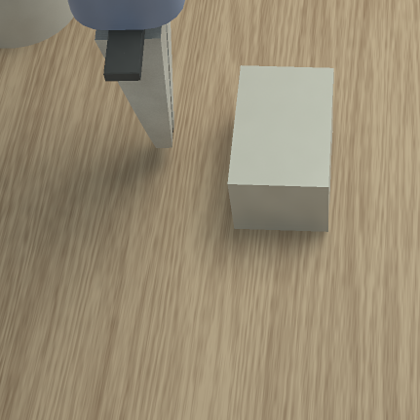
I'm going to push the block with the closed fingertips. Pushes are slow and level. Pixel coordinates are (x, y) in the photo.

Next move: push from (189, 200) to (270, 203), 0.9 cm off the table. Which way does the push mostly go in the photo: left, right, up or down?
right

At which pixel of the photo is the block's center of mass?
(284, 148)

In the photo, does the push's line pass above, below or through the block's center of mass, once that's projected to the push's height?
Below it

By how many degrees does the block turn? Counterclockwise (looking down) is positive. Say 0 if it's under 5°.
23
